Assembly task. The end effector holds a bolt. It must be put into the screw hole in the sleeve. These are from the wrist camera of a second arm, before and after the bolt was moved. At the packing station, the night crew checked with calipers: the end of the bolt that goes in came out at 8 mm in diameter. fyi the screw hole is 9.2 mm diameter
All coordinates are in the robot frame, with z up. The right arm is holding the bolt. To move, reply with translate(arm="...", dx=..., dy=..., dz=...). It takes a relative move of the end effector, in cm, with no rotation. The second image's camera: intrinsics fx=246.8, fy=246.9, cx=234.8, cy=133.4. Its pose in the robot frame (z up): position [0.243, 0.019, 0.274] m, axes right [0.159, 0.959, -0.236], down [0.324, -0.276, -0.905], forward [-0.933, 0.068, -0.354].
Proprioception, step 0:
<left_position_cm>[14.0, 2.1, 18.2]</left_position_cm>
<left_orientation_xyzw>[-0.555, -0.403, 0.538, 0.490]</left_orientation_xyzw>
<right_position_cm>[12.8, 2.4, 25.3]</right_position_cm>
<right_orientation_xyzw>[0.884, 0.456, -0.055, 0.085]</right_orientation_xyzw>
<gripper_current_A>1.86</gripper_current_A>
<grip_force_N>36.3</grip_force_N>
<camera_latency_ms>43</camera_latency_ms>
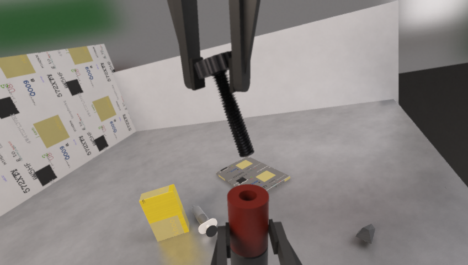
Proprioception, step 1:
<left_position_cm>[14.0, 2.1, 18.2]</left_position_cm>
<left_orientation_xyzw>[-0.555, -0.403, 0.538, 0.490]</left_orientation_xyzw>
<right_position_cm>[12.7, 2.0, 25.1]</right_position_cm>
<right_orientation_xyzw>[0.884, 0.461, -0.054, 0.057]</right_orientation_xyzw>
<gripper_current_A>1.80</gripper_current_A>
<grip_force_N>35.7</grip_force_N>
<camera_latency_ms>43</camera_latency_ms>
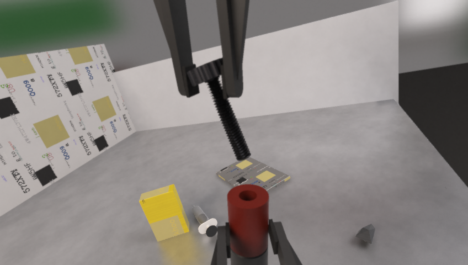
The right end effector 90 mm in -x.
translate(arm="right", dx=-9.0, dy=0.0, dz=0.0)
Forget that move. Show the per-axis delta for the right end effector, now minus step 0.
[-0.1, -0.4, -0.2]
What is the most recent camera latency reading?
43 ms
